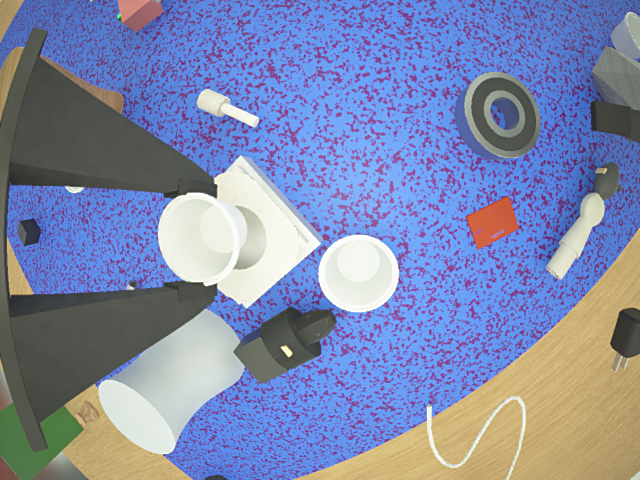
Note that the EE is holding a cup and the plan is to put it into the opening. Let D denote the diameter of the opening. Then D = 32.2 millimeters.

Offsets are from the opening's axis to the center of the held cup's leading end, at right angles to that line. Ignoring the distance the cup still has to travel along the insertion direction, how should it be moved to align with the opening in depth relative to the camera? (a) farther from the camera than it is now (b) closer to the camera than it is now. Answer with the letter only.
b
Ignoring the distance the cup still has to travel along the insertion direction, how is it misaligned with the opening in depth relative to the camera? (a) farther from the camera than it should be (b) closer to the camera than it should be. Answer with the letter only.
a
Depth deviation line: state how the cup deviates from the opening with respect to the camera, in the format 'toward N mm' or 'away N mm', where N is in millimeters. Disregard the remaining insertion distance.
away 1.3 mm
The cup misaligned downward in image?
No
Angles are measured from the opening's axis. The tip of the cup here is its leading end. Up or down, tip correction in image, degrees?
Down 2°
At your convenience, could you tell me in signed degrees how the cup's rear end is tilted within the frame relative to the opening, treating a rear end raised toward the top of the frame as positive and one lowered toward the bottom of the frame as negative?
-2°
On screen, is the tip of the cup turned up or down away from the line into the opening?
up
